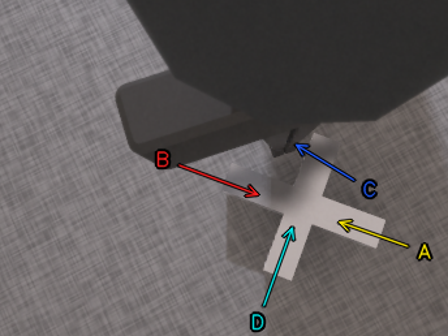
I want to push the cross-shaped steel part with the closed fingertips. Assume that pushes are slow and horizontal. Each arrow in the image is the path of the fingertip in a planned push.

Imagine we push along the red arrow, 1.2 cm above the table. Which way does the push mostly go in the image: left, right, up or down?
right

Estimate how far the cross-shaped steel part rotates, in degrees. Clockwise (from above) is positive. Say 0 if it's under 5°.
0
